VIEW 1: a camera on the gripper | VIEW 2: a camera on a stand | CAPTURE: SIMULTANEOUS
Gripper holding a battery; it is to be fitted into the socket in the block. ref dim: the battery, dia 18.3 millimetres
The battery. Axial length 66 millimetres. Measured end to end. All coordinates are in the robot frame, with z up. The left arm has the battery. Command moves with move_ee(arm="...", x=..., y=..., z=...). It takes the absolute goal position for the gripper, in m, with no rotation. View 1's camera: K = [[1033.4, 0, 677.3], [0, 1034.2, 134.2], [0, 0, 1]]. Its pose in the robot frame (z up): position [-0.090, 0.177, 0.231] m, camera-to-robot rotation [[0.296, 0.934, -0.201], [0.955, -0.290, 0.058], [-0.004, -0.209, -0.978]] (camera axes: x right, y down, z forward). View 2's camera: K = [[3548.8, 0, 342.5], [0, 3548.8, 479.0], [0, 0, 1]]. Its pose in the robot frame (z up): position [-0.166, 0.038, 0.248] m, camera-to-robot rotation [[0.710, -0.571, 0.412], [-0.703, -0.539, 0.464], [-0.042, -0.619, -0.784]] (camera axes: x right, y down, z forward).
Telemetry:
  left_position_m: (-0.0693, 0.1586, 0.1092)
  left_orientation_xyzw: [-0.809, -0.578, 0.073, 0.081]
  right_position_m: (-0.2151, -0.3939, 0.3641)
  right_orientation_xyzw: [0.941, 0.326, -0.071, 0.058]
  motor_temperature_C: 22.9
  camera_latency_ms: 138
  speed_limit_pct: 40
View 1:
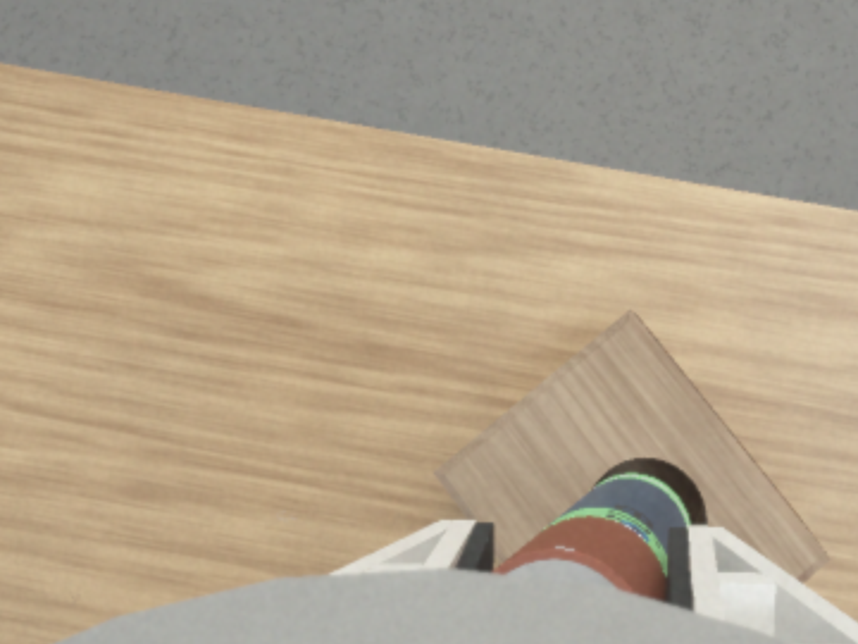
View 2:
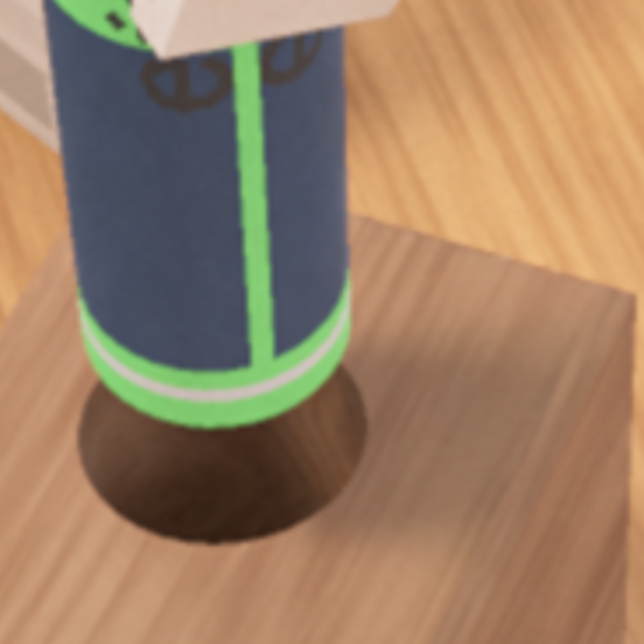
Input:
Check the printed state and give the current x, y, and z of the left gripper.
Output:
(-0.0693, 0.1586, 0.1092)

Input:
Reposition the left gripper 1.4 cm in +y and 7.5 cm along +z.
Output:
move_ee(arm="left", x=-0.0693, y=0.1726, z=0.1842)

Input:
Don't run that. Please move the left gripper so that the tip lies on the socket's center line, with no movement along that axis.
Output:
move_ee(arm="left", x=-0.0687, y=0.1600, z=0.1092)
